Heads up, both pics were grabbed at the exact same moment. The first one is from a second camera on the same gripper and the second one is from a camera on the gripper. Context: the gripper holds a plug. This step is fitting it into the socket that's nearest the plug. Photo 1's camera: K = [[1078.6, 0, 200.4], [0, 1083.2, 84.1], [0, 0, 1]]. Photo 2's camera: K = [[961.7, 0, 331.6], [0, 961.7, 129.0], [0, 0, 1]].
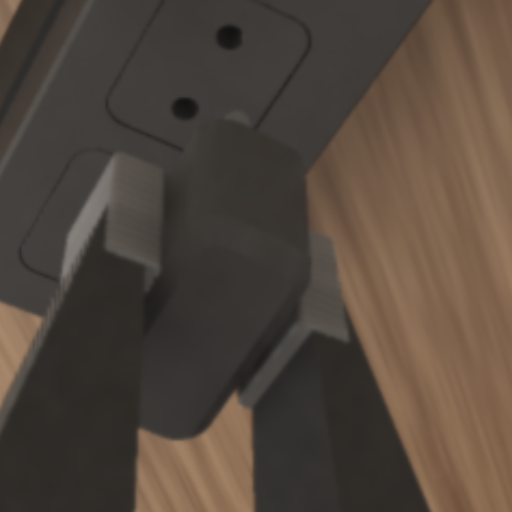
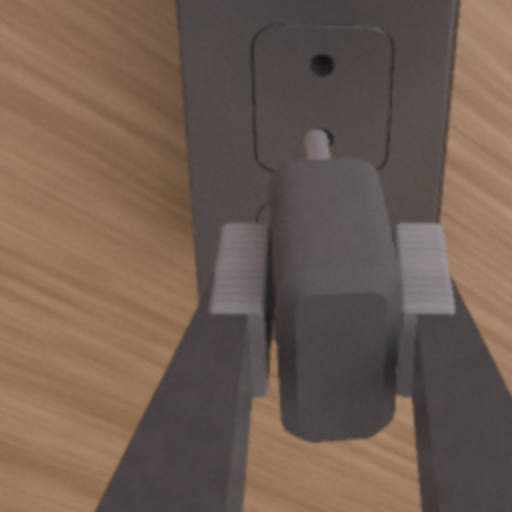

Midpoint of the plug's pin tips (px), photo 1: (211, 161)
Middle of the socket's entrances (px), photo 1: (206, 73)
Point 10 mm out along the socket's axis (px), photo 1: (206, 101)
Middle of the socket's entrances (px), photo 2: (322, 103)
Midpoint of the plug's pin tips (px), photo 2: (315, 176)
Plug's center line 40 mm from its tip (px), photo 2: (334, 326)
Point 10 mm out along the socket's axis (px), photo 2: (321, 126)
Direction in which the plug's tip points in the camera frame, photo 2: [-0.09, -0.58, 0.81]
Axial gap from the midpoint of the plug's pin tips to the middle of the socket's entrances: 28.7 mm
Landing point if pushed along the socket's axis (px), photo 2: (317, 103)
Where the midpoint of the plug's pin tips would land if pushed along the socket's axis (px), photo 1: (211, 75)

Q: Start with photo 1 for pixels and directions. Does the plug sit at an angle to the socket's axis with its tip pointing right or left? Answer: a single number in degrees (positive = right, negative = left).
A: 3

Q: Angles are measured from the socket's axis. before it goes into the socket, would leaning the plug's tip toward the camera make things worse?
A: no

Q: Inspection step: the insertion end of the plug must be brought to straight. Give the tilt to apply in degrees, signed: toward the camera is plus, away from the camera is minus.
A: 5°

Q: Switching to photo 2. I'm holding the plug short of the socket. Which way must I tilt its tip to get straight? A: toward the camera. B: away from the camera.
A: B

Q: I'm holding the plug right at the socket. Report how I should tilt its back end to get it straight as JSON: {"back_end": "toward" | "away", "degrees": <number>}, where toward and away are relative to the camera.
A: {"back_end": "toward", "degrees": 3}
